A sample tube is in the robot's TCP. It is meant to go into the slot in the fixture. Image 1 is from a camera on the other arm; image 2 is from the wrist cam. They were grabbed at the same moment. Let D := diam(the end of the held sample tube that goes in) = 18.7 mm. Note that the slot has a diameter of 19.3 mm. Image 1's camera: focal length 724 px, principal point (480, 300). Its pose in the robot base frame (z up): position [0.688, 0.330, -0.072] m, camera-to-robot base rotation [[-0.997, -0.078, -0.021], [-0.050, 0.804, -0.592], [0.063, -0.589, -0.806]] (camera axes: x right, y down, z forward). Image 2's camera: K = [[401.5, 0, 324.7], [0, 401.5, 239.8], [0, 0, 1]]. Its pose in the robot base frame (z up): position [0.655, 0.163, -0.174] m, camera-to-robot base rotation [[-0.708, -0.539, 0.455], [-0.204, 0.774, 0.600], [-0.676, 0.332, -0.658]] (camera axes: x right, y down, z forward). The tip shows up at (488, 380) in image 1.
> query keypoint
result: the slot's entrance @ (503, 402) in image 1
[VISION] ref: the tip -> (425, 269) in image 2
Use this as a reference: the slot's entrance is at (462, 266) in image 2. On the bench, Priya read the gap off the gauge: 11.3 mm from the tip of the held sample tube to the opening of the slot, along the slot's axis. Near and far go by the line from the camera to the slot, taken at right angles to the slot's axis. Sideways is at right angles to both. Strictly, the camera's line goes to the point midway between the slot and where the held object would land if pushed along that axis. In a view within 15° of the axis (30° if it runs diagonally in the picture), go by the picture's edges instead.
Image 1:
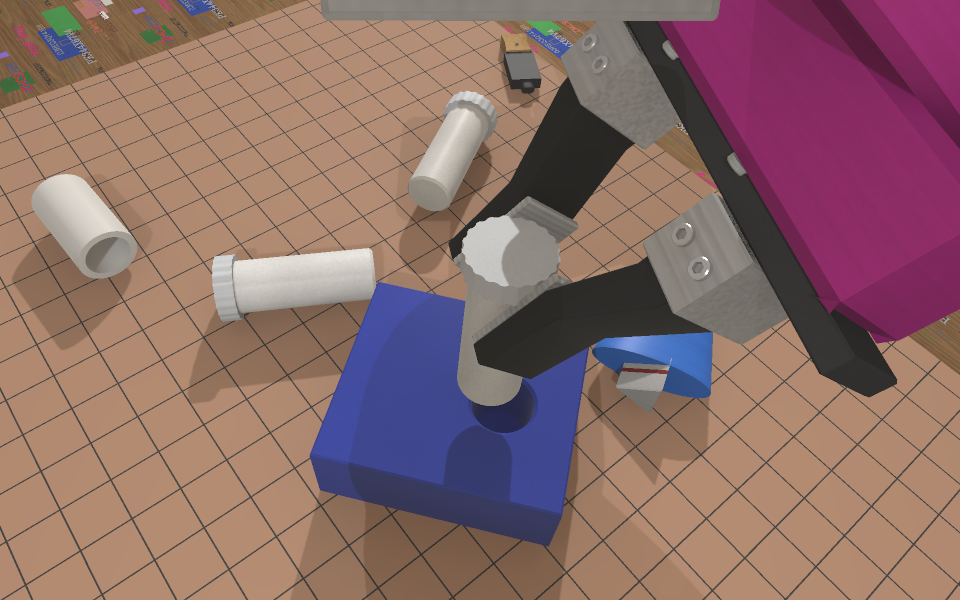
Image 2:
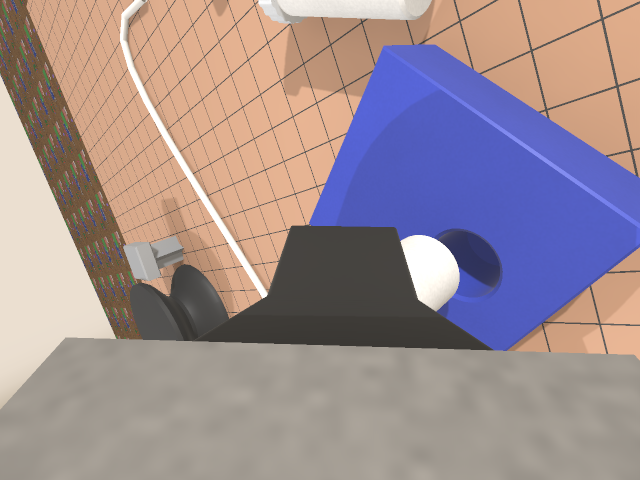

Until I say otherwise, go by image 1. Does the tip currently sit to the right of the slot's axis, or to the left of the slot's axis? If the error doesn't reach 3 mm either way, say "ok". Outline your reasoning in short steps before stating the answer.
Tip at (488, 380), slot at (503, 402)
Gap along the axis ≈ 11.3 mm
Pushed straight in, it lands at (486, 398)
Its miss has a component of 17.3 px left
Scale that way ≈ 3.3 px/mm
Offset = 17.3 / 3.3 = 5.2 mm
Final answer: left
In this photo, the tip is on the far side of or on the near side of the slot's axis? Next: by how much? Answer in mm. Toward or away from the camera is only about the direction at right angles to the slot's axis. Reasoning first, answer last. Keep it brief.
Image 1: tip at (488, 380), slot at (503, 402)
Image 2: tip at (425, 269), slot at (462, 266)
Let g be the gap along the axis, d the offset away from image 1's camera, and s the offset to the right in image 1
s ≈ -5.3 mm
In image 1 it looks 5.5 mm out along the axis: 0.48 g + 0.88 d + 0.02 s = 5.5
In image 2 it looks 7.1 mm out along the axis: 0.57 g - 0.8 d - 0.15 s = 7.1
Solving: g = 11.3 mm, d = 0.2 mm
Final answer: 0.2 mm to the far side
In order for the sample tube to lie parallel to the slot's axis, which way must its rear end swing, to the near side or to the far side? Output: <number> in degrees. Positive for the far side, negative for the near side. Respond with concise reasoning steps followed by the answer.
If it were straight, the sample tube would be seen about 30° from end-on
It's seen about 34° from end-on
Its rear end leans 34 - 30 = 4° to the far side, so its tip points to the near side
Final answer: -4
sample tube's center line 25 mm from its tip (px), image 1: (497, 327)
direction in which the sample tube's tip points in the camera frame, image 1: [-0.09, 0.64, 0.76]
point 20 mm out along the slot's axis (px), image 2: (423, 298)
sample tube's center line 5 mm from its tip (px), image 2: (416, 275)
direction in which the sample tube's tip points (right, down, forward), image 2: [0.64, -0.29, 0.71]
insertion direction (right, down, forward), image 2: [0.68, -0.33, 0.66]
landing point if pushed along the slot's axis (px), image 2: (446, 253)
